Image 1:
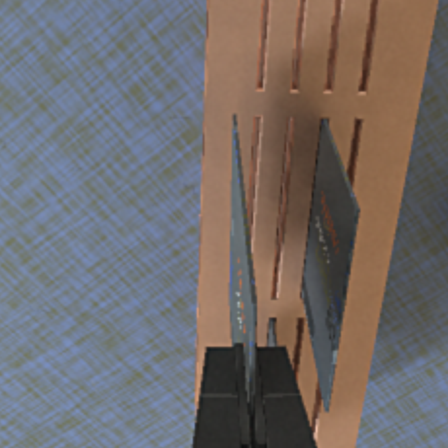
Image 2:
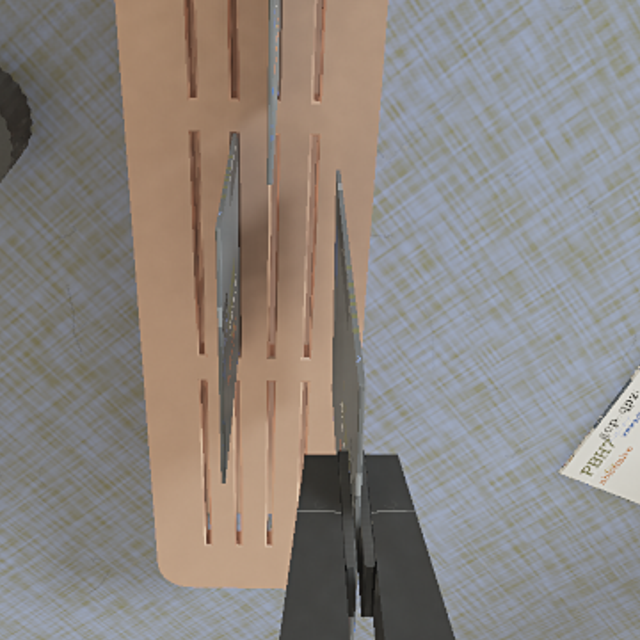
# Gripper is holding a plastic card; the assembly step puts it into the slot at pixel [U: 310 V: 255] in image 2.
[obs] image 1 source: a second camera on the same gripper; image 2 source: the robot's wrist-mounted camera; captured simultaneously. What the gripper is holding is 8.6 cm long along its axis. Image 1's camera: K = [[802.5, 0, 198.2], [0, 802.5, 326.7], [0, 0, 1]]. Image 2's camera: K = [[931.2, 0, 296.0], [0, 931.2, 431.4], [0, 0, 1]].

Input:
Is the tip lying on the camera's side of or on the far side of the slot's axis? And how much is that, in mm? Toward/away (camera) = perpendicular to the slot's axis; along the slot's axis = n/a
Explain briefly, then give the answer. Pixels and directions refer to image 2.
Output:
Image 2: tip at [335, 287], slot at [310, 255]
Image 1: tip at [232, 213], slot at [251, 213]
Let g be the gap along the axis, d the offset away from image 2's camera, and s the offset to the right in image 2
s ≈ 5.3 mm
In image 2 it looks 7.3 mm out along the axis: 0.4 g + 0.92 d - 0.03 s = 7.3
In image 1 it looks -0.7 mm out along the axis: 0.45 g - 0.89 d - 0.07 s = -0.7
Solving: g = 8.2 mm, d = 4.5 mm
Answer: 4.5 mm to the far side
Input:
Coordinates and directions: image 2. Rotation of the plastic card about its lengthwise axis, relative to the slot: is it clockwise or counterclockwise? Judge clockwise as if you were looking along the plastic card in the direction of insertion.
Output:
counterclockwise
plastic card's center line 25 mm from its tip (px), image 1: [236, 260]
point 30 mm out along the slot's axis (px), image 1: [258, 269]
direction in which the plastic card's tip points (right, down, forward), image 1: [0.00, -0.57, 0.82]
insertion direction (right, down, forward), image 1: [0.00, -0.57, 0.82]
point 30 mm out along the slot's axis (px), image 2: [312, 315]
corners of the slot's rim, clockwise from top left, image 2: [311, 141], [317, 141], [309, 354], [304, 354]
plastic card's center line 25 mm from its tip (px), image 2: [340, 341]
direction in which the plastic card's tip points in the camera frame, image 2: [0.00, -0.57, 0.82]
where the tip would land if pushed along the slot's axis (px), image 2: [334, 271]
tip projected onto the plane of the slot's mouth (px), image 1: [231, 200]
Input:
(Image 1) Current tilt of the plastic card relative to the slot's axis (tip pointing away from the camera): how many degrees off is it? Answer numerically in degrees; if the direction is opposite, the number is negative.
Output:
0
